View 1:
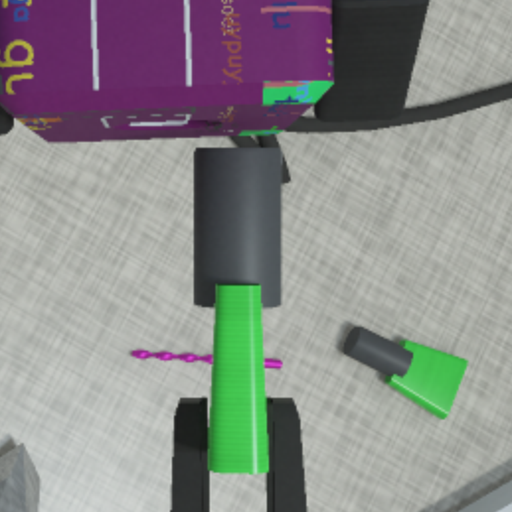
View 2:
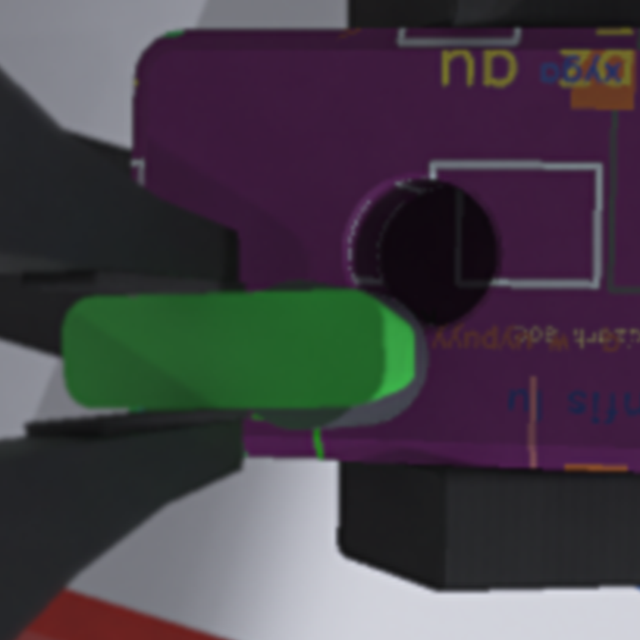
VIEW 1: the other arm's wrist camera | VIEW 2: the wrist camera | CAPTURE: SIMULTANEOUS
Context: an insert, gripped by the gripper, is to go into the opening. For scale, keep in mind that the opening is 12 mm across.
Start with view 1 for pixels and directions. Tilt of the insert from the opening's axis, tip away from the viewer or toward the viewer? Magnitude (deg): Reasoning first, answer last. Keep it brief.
If it were straight, the insert would be seen about 87° from end-on
It's seen about 90° from end-on
Its tail end leans 90 - 87 = 3° away from the viewer, so its tip points toward the viewer
Answer: 3 degrees toward
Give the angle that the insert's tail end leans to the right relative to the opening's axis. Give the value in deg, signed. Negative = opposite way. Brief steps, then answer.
Tip at (237, 147)
30 mm back along its center line: (237, 392)
If it were straight, that would be at (247, 395)
The difference has a component of 9.2 px to the left
At about 8.32 px/mm, that's 9.2 / 8.32 = 1.1 mm
Its tail end leans asin(1.1 / 30) = 2° that way, so its tip points to the right
Answer: -2
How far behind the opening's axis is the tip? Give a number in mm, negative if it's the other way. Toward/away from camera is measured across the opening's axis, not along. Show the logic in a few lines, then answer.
Tip at (237, 147), opening at (167, 125)
Gap along the axis ≈ 2.7 mm
Pushed straight in, it lands at (237, 125)
Its miss has a component of 2.8 px away from the viewer
Scale that way ≈ 0.65 px/mm
Offset = 2.8 / 0.65 = 4.3 mm
Answer: 4.3
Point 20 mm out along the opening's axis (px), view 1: (173, 293)
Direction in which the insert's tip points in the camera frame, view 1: [0.00, -1.00, -0.05]
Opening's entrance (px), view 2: (421, 253)
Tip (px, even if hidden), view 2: (363, 358)
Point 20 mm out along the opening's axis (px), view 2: (378, 246)
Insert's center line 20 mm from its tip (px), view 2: (296, 354)
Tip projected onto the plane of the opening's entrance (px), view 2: (369, 357)
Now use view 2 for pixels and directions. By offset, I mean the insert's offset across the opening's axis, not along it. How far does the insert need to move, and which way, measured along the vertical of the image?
8.3 mm toward the top
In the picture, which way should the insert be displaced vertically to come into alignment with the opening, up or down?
Up
